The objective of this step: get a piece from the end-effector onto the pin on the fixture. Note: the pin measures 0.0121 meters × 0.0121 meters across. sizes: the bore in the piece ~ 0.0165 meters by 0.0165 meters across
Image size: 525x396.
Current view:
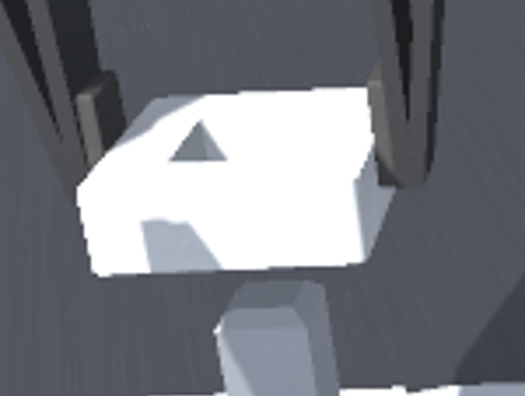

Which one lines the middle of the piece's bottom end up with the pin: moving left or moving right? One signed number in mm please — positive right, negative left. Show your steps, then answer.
Leading end at (259, 214), pin at (268, 294)
Gap along the axis ≈ 10.8 mm
Pushed straight on, it lands at (272, 287)
Its miss has a component of 4.5 px right
Scale that way ≈ 7.65 px/mm
Offset = 4.5 / 7.65 = 0.6 mm
Final answer: -0.6
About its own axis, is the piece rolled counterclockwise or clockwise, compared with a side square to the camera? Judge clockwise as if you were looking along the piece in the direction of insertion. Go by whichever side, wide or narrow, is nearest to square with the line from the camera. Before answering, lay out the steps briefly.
Across its leading end, its midline runs from (131, 220) to (388, 208)
Square to the camera, that would run from (126, 235) to (389, 194)
So it's rolled about 16° clockwise
Final answer: clockwise
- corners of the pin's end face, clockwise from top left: (245, 282), (304, 279), (292, 306), (231, 309)
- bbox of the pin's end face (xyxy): [231, 279, 304, 309]
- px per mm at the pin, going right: 7.7
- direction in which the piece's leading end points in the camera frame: [0.06, 0.91, 0.42]
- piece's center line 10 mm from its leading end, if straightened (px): (248, 143)
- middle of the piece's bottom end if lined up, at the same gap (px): (256, 220)
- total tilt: 0°
